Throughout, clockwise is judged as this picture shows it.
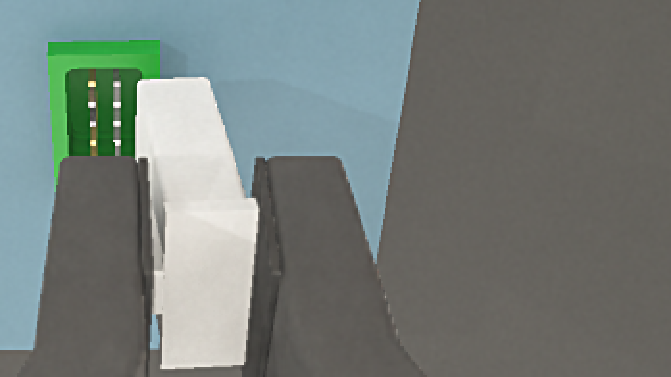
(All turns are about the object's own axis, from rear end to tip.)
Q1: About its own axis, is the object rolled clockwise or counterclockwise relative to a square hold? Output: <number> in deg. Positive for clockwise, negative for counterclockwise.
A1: 0

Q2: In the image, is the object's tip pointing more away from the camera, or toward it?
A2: Away
